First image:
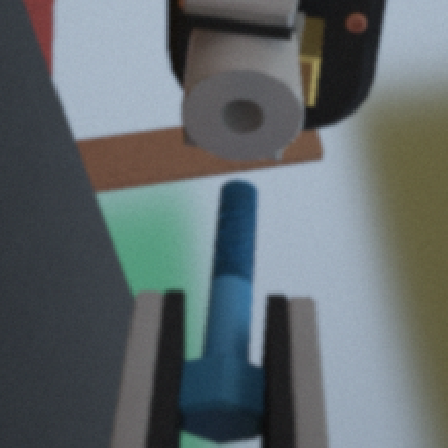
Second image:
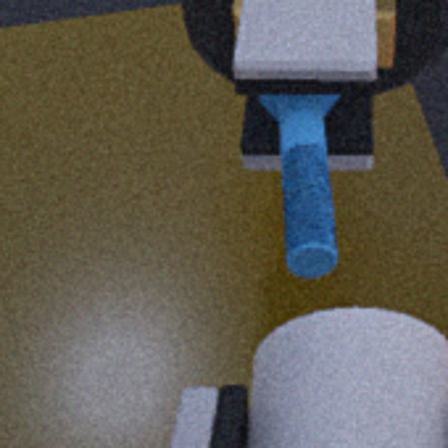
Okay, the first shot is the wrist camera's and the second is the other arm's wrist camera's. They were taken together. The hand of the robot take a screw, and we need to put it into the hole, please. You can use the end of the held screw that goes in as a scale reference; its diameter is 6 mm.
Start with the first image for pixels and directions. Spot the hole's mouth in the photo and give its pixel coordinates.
(242, 116)
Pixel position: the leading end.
(239, 190)
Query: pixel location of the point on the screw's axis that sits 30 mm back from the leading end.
(221, 408)
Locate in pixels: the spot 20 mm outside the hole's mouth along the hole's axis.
(240, 215)
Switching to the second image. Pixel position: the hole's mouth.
(354, 360)
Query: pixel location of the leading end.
(312, 262)
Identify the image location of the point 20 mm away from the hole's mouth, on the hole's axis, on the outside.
(352, 199)
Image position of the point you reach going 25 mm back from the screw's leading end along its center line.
(300, 106)
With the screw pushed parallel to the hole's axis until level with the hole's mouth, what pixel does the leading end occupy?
(309, 362)
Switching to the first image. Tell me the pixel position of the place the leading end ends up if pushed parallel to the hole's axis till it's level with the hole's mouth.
(240, 138)
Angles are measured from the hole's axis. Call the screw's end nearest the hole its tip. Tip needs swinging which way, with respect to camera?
Away from the camera.
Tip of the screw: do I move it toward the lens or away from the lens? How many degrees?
Away from the lens, 5.5°
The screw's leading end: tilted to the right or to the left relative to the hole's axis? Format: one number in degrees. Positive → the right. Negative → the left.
2.9
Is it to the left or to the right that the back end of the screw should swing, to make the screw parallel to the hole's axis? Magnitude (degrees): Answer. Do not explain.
right, 2.9°
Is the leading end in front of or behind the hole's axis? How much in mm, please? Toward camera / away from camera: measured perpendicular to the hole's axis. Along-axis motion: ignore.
behind, 4.6 mm
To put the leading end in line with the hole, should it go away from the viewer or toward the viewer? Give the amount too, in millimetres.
toward, 4.6 mm
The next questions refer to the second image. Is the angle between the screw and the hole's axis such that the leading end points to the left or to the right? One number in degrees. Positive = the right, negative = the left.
5.6
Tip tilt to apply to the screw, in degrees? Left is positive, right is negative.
+5.6°
